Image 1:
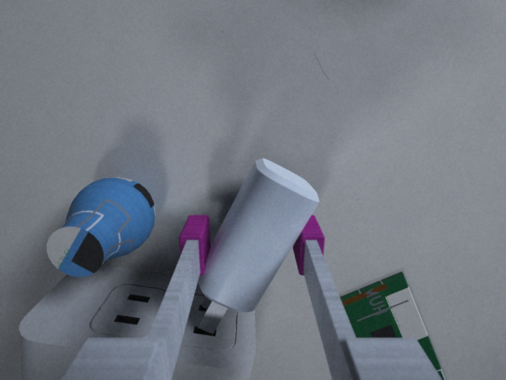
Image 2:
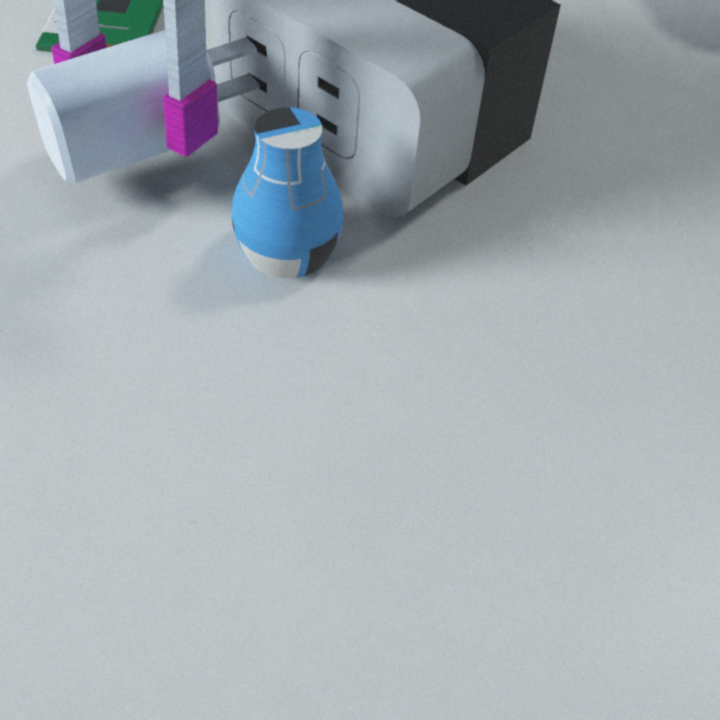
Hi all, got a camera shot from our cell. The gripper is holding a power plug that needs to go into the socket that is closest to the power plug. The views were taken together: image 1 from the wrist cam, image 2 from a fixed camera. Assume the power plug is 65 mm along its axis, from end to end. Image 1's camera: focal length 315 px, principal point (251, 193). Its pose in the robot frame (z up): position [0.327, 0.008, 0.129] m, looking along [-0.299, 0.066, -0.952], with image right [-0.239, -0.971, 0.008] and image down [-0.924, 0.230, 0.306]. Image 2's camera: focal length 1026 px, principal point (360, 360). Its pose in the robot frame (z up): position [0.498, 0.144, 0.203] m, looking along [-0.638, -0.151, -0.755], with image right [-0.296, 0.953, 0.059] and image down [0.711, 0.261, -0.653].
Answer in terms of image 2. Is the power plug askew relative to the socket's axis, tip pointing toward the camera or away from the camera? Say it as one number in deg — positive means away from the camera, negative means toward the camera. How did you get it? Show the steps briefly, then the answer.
If it were straight, the power plug would be seen about 55° from end-on
It's seen about 70° from end-on
Its back end leans 70 - 55 = 15° away from the camera, so its tip points toward the camera
So: -15
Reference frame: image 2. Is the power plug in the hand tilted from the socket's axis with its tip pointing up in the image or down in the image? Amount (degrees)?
down, 9 degrees
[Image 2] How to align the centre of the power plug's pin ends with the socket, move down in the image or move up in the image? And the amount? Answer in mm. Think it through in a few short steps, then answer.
Tip at (253, 62), socket at (257, 64)
Gap along the axis ≈ 1.3 mm
Pushed straight in, it lands at (257, 60)
Its miss has a component of 3.4 px up in the image
Scale that way ≈ 3.48 px/mm
Offset = 3.4 / 3.48 = 1.0 mm
So: down, 1.0 mm
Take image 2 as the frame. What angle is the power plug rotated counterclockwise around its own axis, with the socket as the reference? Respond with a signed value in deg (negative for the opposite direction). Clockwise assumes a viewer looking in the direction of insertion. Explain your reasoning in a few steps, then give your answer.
Across its tip, its midline runs from (252, 42) to (255, 82)
Matched to the socket, that would run from (252, 41) to (255, 82)
So it's rolled about 0°
So: 0
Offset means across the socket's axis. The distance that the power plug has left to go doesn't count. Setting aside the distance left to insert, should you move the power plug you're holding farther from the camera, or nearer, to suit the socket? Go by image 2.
Farther
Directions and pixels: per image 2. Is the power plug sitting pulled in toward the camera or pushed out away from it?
Pulled in toward the camera, 1.0 mm.
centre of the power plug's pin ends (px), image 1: (207, 319)
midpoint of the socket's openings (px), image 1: (207, 319)
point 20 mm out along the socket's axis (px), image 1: (214, 276)
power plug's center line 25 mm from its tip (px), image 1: (236, 267)
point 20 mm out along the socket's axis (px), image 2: (207, 91)
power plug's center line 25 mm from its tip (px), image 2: (177, 88)
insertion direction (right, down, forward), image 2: [0.67, -0.54, 0.52]
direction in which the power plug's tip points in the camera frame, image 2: [0.86, -0.39, 0.33]
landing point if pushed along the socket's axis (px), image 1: (206, 322)
